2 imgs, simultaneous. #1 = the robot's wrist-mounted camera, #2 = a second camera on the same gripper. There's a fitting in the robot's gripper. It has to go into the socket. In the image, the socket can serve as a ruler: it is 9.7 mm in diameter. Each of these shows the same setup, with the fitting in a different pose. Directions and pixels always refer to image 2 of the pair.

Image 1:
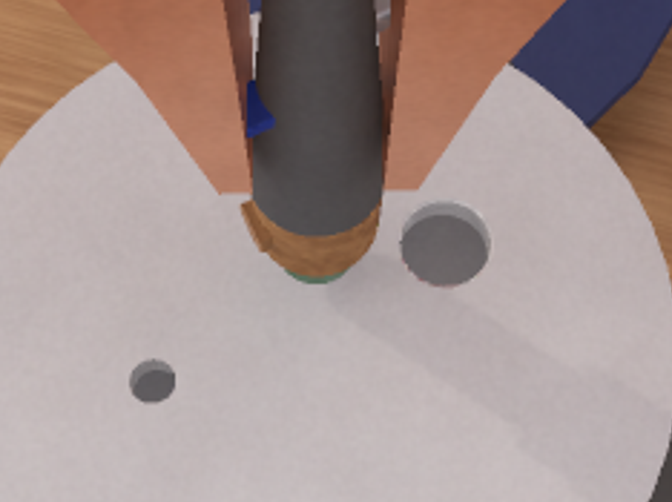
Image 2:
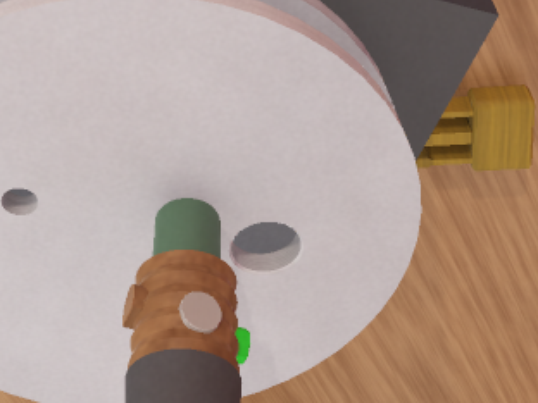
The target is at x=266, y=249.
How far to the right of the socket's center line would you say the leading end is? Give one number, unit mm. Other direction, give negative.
-10.0

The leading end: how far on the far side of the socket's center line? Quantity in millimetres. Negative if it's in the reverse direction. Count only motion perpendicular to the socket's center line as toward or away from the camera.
-9.4

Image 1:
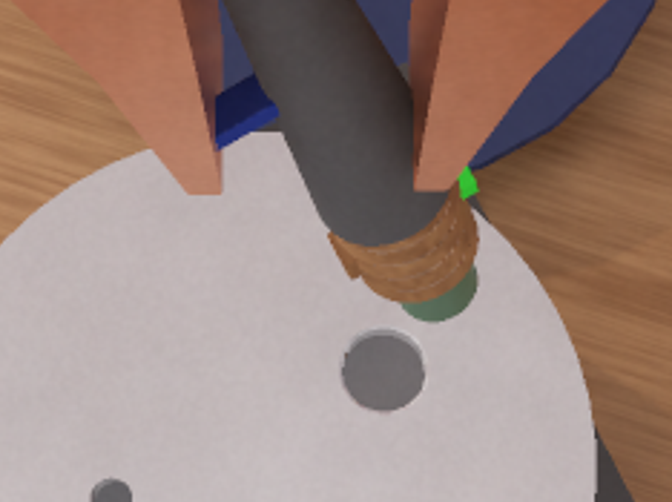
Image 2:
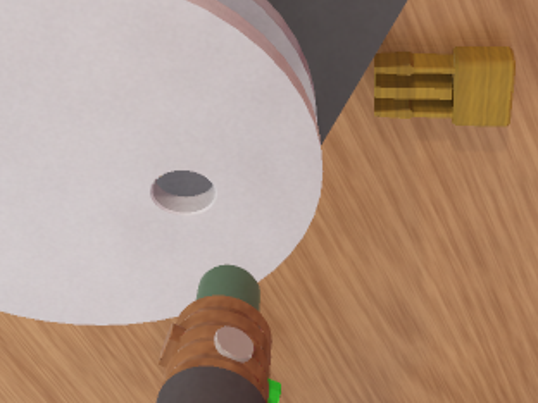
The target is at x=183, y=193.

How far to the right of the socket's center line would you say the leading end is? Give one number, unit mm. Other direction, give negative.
7.1

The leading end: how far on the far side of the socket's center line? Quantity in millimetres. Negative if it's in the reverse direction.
-0.5

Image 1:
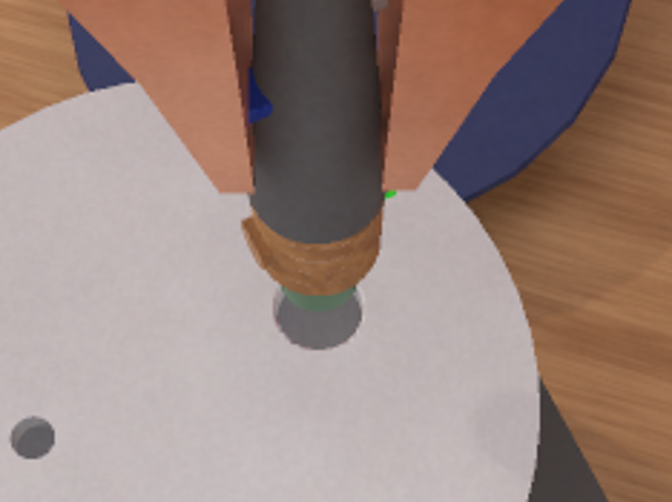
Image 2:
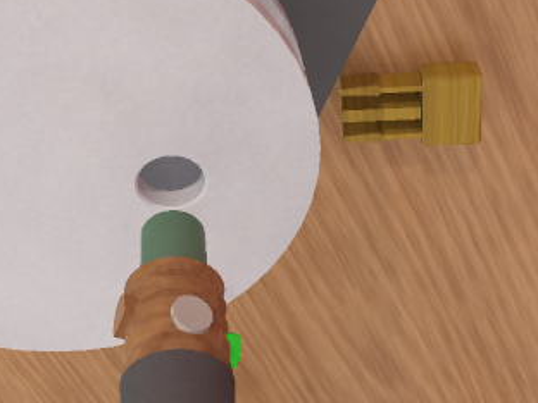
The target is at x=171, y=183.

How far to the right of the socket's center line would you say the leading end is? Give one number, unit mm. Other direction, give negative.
0.0

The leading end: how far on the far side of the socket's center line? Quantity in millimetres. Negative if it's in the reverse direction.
0.0

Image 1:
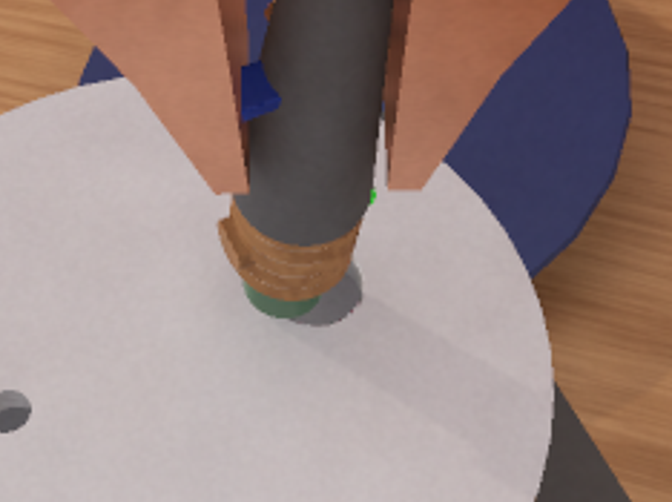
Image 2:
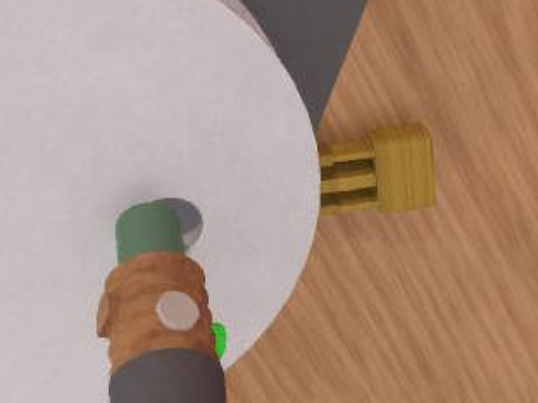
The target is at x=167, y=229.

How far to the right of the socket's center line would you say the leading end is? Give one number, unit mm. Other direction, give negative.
-2.4

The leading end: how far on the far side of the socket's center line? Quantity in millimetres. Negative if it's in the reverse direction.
-2.4

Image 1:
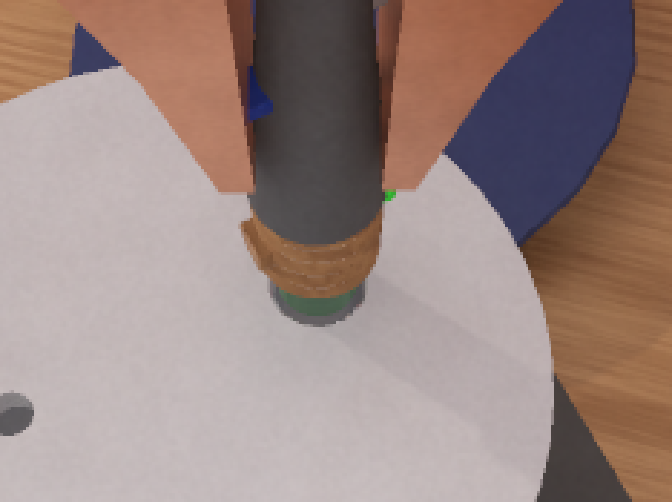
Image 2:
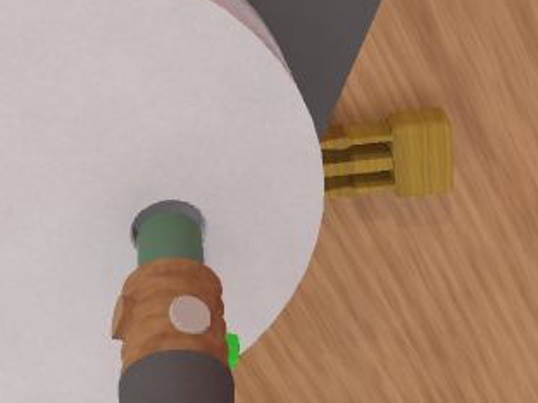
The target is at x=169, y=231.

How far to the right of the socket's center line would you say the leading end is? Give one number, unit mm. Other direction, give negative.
0.0

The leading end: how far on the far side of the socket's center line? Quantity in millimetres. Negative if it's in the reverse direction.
0.0

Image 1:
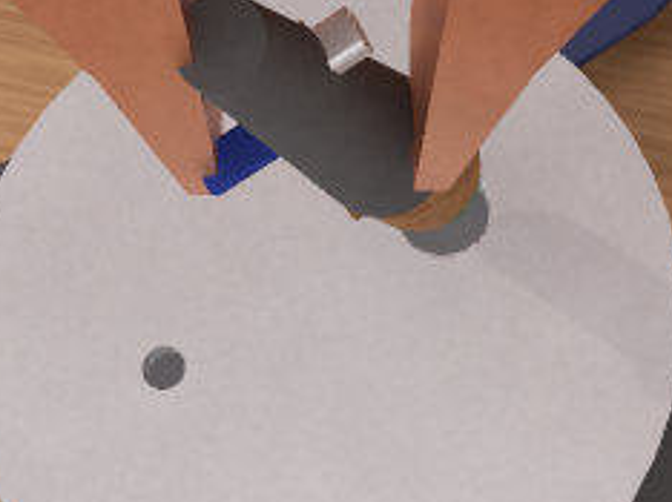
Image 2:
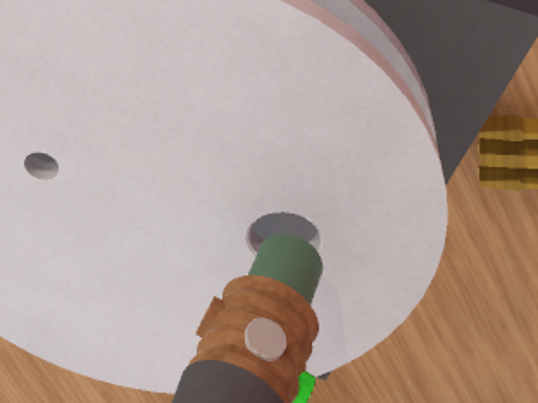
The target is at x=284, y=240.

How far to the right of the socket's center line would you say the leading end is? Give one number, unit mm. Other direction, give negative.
1.1

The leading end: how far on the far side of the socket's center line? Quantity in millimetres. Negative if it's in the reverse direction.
-1.2
